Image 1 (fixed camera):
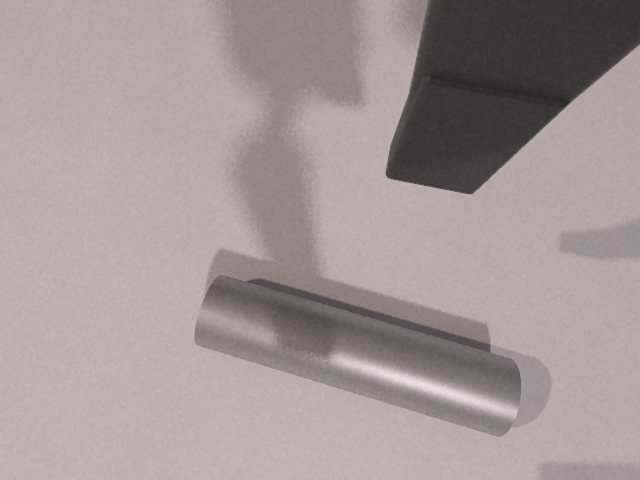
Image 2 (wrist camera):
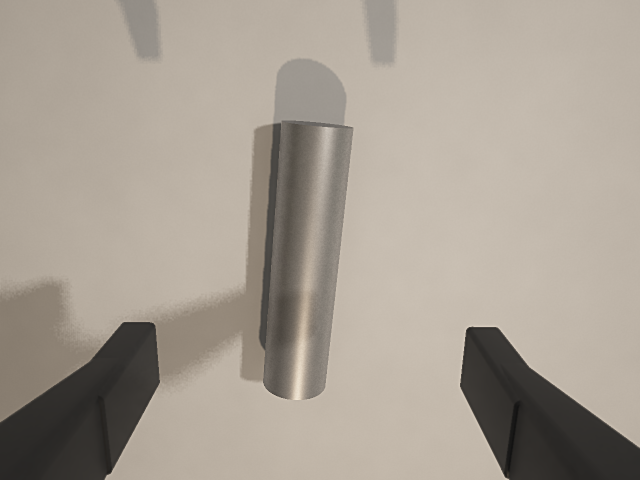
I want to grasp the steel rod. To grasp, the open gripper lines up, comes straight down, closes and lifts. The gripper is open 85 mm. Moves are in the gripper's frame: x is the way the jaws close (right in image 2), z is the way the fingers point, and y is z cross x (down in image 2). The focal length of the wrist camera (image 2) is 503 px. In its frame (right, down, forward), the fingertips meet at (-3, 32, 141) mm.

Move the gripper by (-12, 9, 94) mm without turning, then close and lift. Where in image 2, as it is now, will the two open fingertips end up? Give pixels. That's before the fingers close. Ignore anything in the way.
(194, 271) and (378, 274)

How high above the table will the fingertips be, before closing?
11 mm

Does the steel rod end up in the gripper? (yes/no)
yes

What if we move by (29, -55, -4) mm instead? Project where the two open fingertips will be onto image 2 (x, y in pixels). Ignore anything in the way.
(256, 158) and (606, 164)

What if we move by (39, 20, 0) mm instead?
(299, 417) and (589, 421)

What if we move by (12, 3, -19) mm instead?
(184, 403) and (530, 407)

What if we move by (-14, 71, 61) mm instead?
(179, 431) and (375, 433)

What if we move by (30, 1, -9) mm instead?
(262, 376) and (584, 380)

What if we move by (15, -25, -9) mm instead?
(199, 280) and (540, 285)

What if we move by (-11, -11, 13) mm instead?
(132, 298) and (417, 302)

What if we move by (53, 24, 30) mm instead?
(339, 374) and (580, 377)
